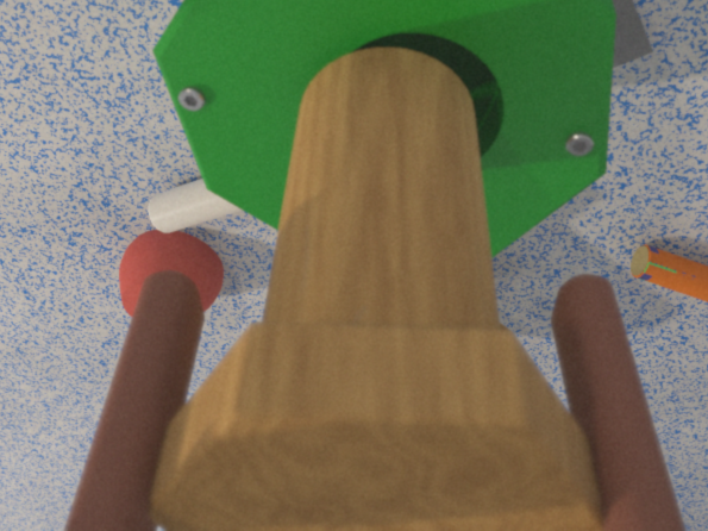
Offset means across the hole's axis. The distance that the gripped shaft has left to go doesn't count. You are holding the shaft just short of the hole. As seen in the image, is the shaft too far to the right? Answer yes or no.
No

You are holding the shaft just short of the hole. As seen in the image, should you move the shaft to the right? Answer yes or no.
Yes

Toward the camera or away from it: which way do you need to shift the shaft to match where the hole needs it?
Toward

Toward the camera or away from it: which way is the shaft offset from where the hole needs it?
Away

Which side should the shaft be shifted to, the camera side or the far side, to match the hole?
The camera side, 1.5 mm.

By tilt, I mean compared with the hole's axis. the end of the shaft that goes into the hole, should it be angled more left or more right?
right
